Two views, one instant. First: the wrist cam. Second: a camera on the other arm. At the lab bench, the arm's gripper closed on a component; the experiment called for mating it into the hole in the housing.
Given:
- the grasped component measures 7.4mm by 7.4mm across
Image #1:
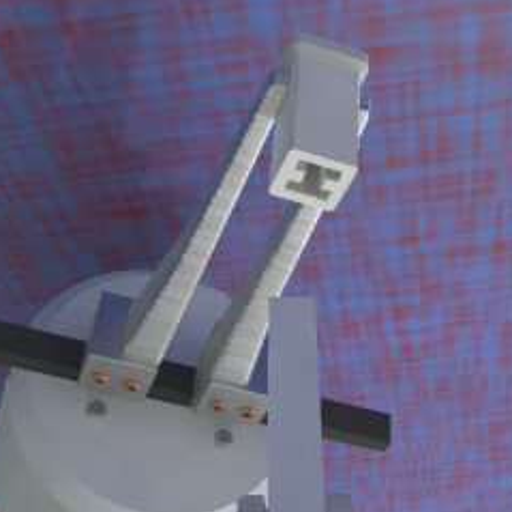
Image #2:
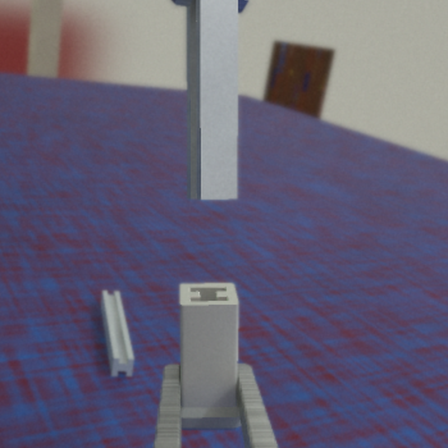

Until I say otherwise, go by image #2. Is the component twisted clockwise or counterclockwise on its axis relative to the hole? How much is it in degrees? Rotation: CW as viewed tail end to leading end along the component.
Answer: Counterclockwise, 19°
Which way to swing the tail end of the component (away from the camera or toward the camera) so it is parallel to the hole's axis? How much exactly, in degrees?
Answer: Toward, 12°
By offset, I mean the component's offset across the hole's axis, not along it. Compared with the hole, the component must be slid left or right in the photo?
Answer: Left
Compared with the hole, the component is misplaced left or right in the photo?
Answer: Right
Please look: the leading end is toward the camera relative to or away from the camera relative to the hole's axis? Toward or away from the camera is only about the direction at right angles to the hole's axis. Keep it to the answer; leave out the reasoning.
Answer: Toward
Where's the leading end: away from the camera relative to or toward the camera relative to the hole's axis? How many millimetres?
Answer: Toward, 7.5 mm
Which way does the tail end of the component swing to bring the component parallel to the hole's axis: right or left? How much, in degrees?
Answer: 0°
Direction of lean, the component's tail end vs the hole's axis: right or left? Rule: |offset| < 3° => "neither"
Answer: neither
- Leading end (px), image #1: (291, 313)
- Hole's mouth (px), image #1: (312, 181)
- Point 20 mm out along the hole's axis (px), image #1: (306, 274)
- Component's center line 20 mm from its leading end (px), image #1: (293, 408)
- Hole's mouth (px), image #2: (208, 293)
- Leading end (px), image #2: (211, 199)
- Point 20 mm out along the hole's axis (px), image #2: (208, 202)
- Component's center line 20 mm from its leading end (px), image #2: (211, 93)
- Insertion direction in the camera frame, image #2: [0.01, 0.96, 0.28]
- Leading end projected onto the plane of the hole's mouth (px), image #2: (211, 307)
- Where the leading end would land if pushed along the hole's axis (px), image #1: (299, 208)
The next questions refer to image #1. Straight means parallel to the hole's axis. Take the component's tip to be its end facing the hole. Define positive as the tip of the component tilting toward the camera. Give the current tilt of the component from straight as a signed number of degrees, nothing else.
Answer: -11
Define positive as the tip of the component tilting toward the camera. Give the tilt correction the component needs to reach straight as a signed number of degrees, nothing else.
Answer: 11
